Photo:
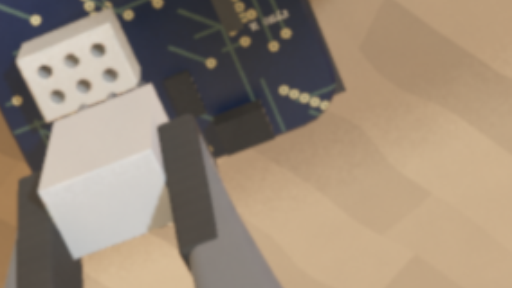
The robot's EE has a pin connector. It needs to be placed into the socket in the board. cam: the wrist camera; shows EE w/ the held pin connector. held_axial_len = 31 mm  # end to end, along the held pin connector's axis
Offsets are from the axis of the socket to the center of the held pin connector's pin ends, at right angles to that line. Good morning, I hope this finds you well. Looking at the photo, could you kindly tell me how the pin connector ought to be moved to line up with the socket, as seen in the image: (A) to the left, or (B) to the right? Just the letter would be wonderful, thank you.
A
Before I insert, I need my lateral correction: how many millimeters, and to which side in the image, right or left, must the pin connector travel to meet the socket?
8 mm, left
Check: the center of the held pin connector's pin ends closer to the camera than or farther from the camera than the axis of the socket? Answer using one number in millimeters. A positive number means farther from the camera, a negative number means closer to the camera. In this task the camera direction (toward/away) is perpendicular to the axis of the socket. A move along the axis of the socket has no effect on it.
1
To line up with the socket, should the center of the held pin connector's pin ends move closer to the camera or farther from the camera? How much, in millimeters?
1 mm closer
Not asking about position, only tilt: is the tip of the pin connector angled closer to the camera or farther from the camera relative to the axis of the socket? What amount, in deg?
0°
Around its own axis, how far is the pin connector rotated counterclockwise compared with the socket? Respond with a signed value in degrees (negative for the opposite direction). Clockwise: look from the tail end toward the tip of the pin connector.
0
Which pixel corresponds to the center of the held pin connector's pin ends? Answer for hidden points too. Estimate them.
(118, 111)
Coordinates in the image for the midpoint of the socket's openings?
(77, 74)
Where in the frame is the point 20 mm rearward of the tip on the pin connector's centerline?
(114, 167)
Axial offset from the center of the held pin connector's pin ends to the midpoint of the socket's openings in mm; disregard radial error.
10 mm
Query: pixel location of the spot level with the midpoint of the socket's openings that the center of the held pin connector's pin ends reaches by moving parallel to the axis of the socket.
(120, 87)
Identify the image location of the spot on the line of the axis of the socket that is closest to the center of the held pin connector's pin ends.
(72, 97)
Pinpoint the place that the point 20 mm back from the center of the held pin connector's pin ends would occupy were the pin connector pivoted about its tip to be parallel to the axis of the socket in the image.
(114, 167)
